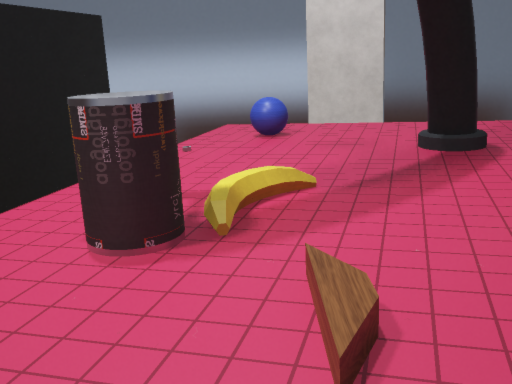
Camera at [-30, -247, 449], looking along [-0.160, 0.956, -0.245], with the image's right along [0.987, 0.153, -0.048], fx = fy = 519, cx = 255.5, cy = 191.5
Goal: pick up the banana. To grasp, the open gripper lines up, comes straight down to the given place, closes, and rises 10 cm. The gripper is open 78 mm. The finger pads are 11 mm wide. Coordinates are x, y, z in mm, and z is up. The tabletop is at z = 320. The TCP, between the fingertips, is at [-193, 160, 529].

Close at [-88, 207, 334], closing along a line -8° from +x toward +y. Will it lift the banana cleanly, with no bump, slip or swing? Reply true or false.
false
